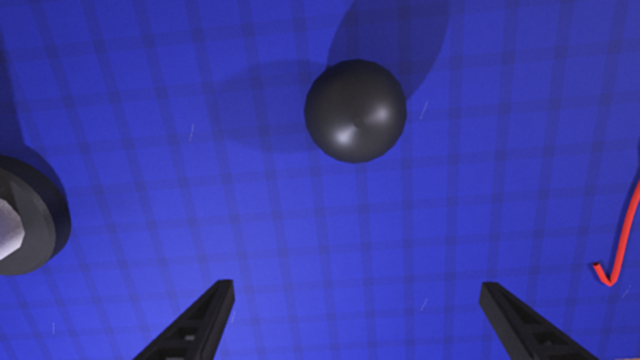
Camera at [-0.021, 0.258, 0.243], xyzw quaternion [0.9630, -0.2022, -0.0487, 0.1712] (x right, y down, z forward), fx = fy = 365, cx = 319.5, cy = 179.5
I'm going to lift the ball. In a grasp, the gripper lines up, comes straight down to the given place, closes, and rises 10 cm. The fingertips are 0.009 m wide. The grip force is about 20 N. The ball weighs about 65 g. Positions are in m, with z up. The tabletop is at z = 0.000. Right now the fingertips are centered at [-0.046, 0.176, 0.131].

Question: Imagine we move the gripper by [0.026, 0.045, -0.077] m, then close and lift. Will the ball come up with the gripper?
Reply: No

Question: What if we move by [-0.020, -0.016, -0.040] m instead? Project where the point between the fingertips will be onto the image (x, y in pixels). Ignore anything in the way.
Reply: [326, 277]

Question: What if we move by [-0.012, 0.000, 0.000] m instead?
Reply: [325, 301]

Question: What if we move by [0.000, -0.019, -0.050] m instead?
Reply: [363, 257]

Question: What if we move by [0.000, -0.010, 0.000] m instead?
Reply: [365, 310]

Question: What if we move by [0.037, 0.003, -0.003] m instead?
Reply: [449, 246]

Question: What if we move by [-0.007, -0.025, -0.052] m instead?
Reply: [355, 268]

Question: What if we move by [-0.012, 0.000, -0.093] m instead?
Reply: [326, 201]
